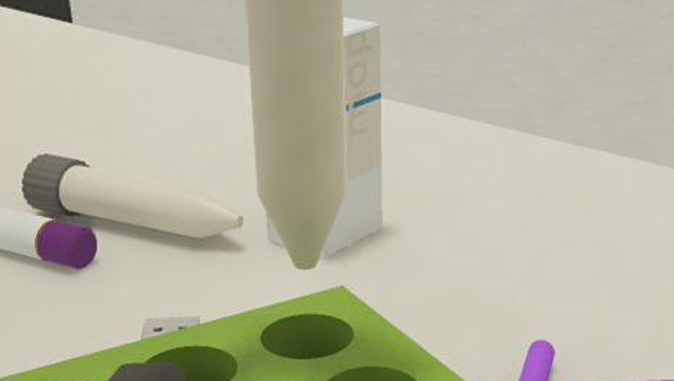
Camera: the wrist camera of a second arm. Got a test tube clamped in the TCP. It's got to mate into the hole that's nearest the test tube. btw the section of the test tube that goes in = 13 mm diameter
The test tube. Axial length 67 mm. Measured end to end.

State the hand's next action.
It's lined up and straight, so guide it straight in.
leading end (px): (305, 265)
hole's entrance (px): (307, 335)
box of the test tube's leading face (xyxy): [294, 261, 316, 269]
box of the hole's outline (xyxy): [260, 313, 353, 359]
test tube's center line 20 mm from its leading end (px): (299, 135)
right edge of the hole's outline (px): (354, 333)
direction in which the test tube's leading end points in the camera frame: [0.00, 0.91, 0.42]
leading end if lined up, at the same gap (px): (304, 266)
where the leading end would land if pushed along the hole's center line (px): (308, 334)
